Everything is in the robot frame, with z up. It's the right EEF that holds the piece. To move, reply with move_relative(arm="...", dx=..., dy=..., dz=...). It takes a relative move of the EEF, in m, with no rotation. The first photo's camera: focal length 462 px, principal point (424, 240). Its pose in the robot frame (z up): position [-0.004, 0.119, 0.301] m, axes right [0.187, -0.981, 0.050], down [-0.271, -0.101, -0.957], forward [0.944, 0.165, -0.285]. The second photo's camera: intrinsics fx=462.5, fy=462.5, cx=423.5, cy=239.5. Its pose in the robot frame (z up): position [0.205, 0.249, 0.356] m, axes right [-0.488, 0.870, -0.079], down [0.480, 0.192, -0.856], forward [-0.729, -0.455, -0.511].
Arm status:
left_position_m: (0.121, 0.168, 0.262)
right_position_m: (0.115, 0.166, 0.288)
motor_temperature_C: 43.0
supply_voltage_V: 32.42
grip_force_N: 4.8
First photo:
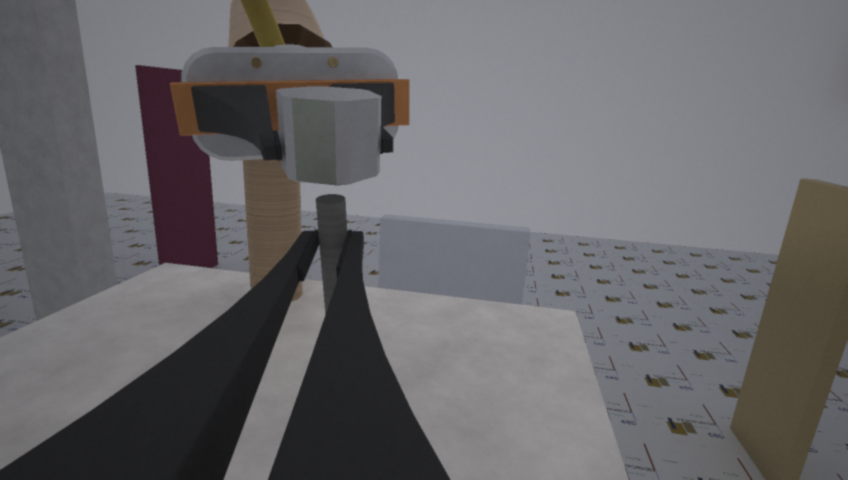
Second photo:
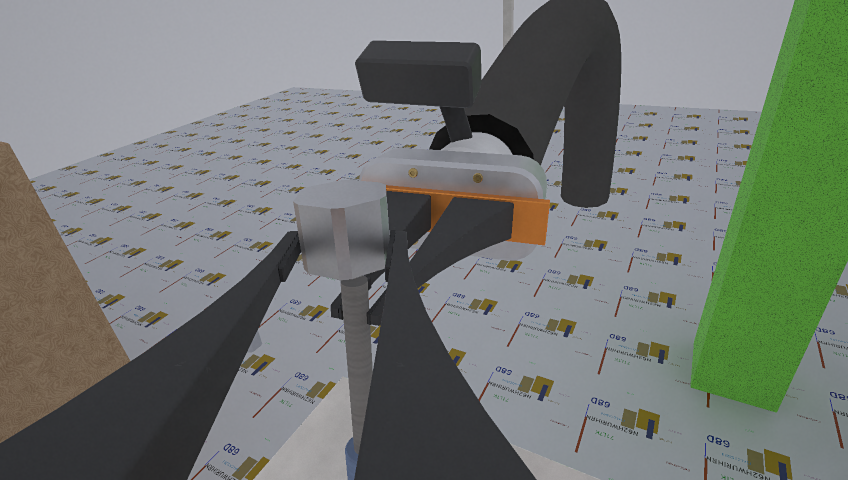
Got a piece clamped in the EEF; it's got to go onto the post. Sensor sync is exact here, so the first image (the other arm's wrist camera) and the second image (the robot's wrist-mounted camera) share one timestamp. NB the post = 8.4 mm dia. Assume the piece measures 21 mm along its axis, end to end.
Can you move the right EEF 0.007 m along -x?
move_relative(arm="right", dx=-0.007, dy=0.000, dz=0.000)

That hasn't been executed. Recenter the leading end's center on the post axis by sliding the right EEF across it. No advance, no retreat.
move_relative(arm="right", dx=-0.002, dy=0.000, dz=0.000)
